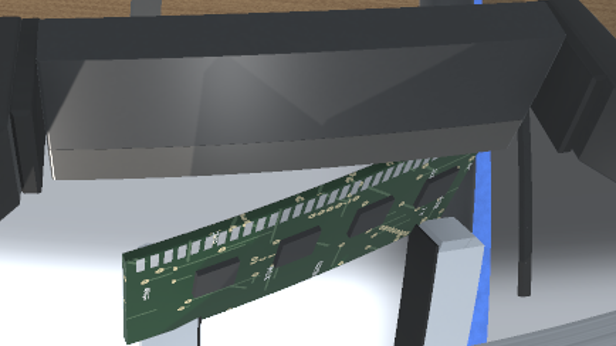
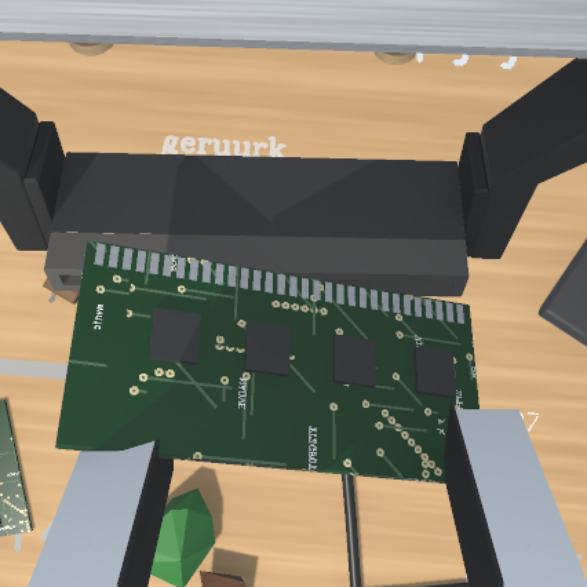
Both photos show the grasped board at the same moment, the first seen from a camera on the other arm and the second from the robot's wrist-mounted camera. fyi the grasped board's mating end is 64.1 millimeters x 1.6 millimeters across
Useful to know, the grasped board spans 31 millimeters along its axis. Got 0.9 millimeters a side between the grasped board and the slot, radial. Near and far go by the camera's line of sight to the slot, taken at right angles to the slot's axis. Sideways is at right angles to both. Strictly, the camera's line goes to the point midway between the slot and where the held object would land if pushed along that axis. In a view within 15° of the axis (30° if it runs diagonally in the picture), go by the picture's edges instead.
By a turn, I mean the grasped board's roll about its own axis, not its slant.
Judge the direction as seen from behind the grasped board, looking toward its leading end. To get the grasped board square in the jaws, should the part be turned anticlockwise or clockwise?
Anticlockwise

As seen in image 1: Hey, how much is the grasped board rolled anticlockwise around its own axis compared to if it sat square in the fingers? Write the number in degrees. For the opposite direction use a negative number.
+18

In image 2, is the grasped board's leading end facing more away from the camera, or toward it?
Away
